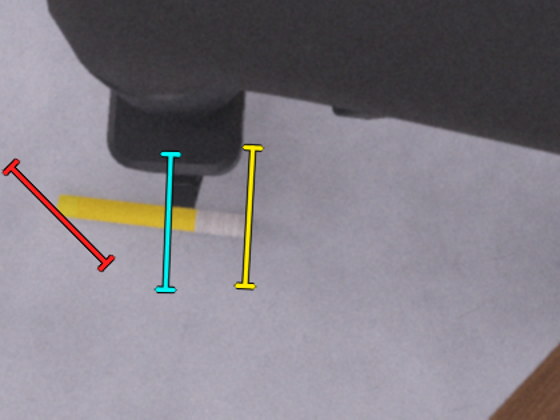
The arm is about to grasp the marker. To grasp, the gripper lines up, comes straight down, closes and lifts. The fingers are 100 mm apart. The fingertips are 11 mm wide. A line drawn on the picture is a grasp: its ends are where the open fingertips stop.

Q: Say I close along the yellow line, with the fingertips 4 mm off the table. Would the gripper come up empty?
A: No.
